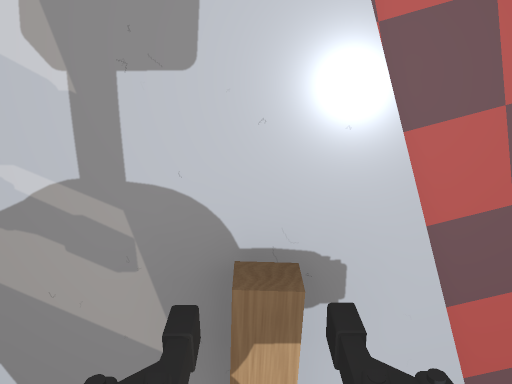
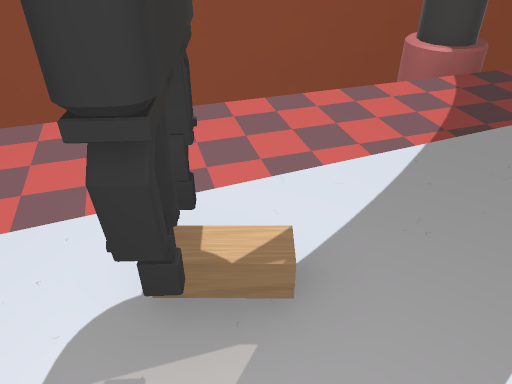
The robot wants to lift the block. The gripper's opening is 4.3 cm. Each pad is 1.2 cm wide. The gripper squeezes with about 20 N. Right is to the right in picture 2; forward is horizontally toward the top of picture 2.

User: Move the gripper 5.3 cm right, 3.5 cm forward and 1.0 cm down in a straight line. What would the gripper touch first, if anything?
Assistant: The block
